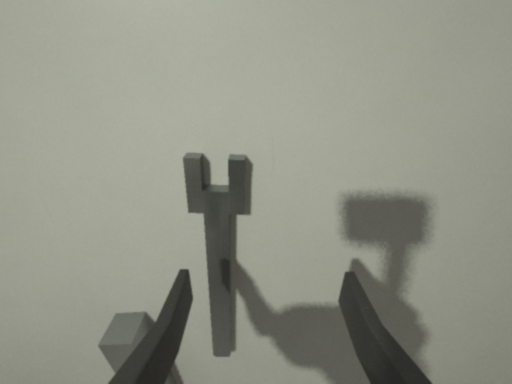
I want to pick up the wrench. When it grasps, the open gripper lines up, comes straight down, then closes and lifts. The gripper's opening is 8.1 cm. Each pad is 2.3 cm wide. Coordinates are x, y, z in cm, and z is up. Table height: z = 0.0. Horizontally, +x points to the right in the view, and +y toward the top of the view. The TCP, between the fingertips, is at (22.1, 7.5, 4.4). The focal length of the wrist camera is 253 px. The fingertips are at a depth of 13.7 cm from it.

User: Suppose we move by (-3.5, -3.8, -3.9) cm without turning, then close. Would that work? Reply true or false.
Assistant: true
